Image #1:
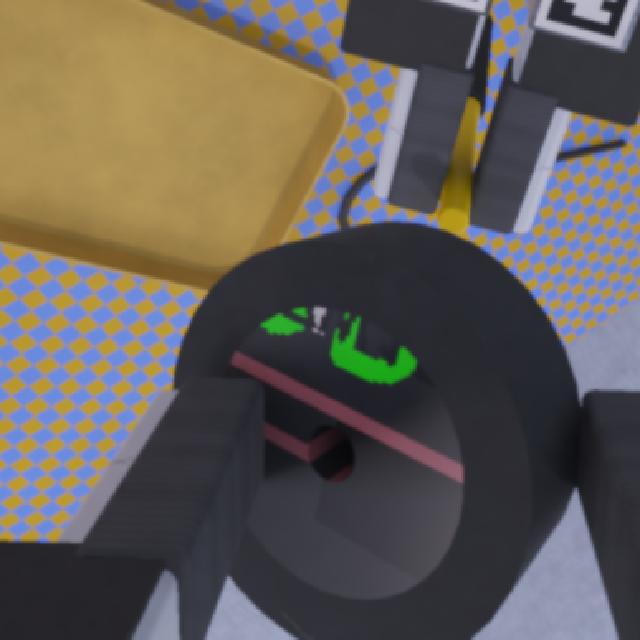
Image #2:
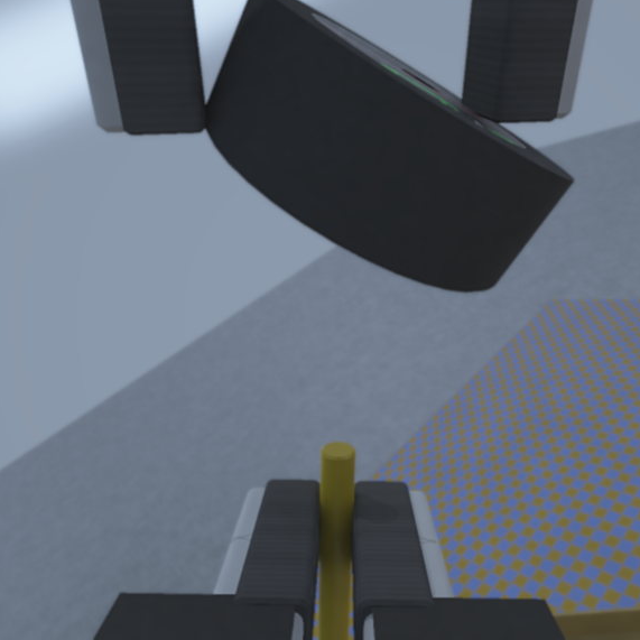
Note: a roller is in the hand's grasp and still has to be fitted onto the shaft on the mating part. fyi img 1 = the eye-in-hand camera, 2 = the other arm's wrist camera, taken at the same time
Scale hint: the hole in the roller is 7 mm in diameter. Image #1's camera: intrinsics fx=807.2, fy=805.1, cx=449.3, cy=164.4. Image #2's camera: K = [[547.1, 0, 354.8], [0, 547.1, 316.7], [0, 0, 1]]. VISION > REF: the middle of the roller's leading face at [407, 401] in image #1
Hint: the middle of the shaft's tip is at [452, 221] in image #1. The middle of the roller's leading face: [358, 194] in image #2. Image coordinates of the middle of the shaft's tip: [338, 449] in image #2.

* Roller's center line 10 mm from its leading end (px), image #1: [369, 427]
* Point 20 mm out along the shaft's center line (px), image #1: [443, 284]
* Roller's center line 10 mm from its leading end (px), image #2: [390, 136]
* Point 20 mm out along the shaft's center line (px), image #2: [341, 333]
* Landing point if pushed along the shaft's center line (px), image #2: [350, 432]
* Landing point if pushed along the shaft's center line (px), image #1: [434, 246]
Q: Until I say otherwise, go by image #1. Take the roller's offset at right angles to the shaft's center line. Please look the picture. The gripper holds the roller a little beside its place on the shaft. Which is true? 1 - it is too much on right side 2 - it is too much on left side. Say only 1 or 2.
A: 2
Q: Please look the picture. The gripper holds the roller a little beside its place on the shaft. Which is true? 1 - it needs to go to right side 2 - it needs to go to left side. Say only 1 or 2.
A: 1
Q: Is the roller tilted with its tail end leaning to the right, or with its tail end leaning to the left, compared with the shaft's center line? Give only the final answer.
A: Left
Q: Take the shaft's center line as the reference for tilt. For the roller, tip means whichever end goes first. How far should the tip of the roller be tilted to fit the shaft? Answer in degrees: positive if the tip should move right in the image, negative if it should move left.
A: -25°
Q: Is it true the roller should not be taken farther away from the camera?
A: Yes
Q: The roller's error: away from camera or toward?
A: Away from the camera.
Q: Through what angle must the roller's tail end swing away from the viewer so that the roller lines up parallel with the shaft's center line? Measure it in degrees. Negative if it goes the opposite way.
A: 17
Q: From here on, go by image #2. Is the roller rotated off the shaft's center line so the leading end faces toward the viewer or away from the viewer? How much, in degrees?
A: 14° away
